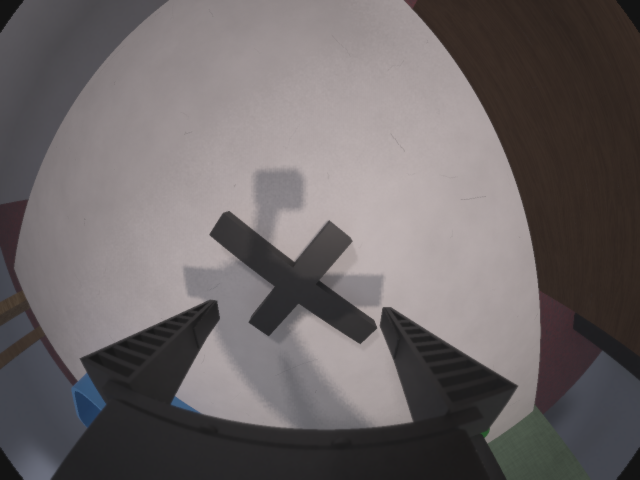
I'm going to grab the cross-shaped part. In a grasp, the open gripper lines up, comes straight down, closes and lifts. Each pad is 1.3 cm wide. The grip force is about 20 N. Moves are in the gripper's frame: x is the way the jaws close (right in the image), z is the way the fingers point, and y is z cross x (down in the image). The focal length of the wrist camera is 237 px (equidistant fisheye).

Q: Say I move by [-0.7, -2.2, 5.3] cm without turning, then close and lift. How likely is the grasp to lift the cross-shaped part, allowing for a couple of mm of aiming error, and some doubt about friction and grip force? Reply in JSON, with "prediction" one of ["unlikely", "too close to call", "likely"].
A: {"prediction": "unlikely"}

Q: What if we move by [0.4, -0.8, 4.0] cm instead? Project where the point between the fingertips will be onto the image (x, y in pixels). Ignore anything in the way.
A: [308, 277]

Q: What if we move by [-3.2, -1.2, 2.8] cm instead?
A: [252, 274]

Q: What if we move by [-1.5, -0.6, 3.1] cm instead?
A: [279, 283]

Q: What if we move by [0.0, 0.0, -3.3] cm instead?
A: [291, 354]
